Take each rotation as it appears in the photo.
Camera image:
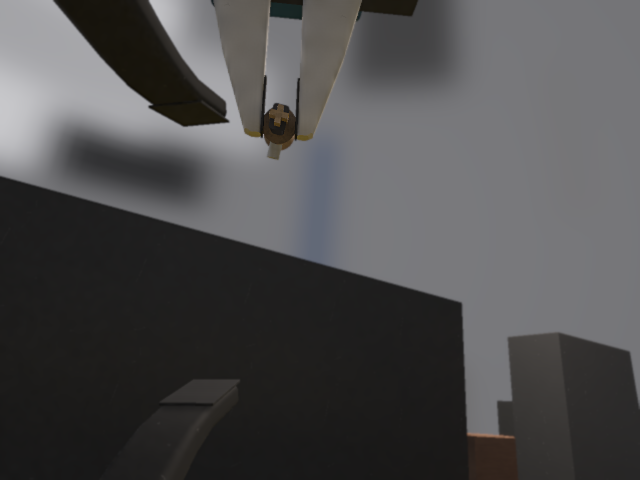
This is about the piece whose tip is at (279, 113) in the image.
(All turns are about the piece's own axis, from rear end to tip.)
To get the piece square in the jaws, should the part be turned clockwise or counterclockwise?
Counterclockwise

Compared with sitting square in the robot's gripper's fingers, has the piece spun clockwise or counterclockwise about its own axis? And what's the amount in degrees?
10° clockwise

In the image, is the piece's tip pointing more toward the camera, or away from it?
Toward
